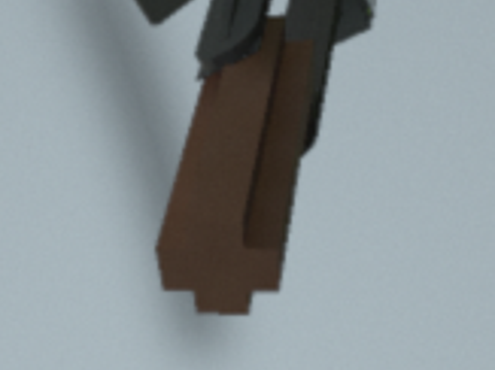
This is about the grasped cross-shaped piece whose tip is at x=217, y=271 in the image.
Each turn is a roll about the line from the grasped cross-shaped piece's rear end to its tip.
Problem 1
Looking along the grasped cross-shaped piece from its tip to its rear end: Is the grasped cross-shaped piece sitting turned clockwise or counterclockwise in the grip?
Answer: clockwise
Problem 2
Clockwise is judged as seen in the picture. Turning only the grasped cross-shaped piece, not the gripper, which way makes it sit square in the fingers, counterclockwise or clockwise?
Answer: counterclockwise
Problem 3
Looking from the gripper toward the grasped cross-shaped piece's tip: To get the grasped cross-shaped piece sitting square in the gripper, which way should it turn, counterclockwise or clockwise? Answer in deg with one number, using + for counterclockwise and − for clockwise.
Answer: -24
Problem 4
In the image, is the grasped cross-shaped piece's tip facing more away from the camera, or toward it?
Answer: toward
